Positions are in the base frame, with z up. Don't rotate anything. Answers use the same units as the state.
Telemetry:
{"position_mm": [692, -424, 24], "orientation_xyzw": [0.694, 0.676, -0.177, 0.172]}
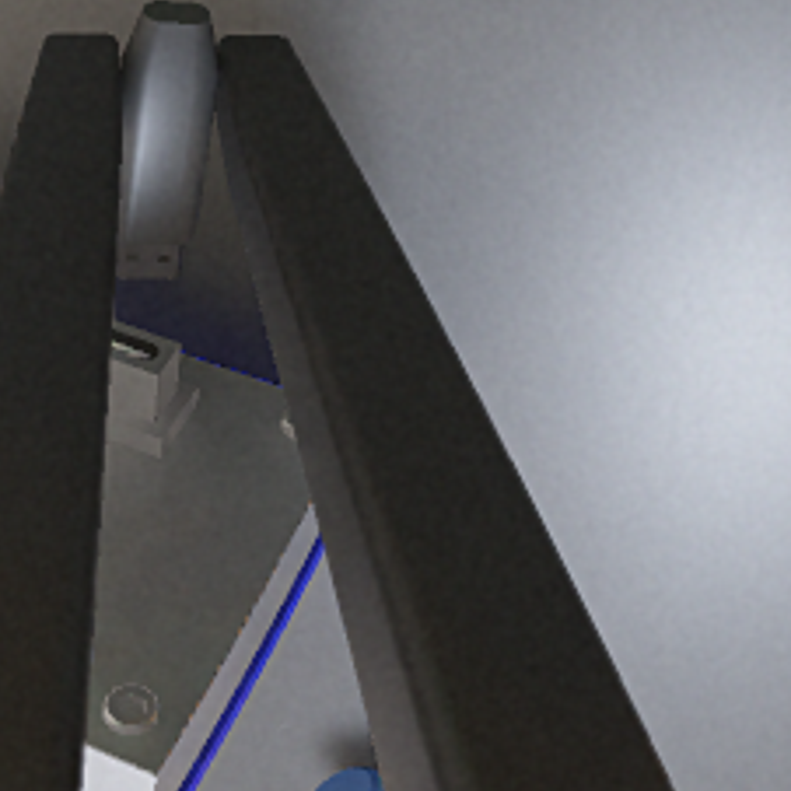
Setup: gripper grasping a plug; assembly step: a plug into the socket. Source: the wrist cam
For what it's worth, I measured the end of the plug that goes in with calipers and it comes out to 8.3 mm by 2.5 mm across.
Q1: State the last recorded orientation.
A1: [0.694, 0.676, -0.177, 0.172]
